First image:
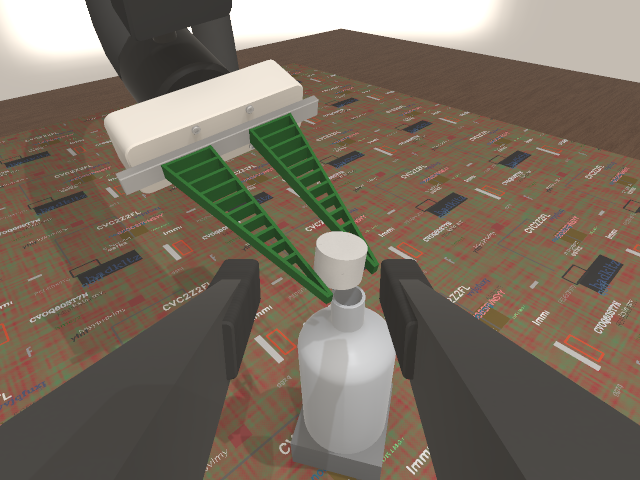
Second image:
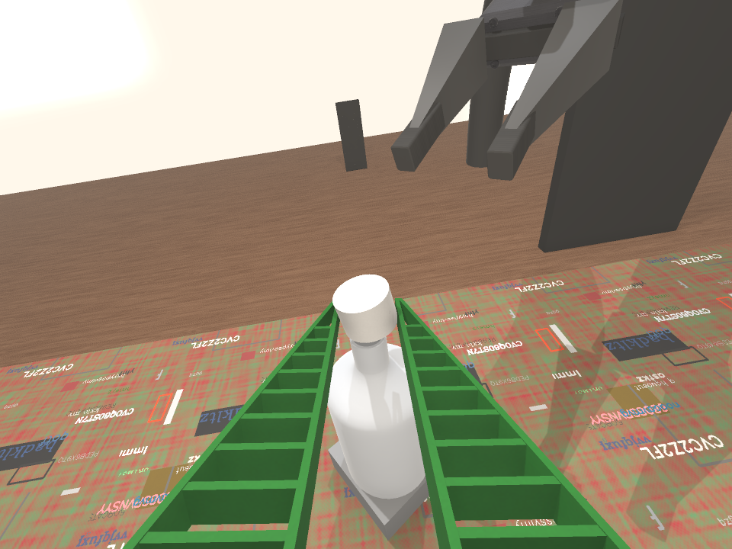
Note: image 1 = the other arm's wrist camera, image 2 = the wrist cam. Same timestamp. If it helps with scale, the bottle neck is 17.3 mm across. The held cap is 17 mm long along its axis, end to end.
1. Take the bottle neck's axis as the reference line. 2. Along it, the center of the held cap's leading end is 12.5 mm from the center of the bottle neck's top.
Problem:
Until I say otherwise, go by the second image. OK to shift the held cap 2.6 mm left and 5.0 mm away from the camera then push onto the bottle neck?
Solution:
No. Swing the held cap's back end 8 degrees right, pivoting on its bottom. Then make that move, and guide it straight on.
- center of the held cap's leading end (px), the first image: x=337, y=274
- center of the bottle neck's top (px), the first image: x=348, y=295
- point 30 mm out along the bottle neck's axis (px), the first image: x=349, y=248
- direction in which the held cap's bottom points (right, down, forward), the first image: [-0.10, 0.84, 0.54]
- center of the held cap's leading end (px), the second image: x=371, y=322
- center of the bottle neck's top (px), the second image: x=367, y=335
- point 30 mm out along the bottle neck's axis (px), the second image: x=358, y=284
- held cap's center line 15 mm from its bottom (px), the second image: x=361, y=296
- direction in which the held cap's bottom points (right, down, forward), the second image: [0.26, 0.78, 0.56]
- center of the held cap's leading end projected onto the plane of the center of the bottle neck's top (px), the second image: x=374, y=341
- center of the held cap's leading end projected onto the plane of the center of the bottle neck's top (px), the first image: x=337, y=292
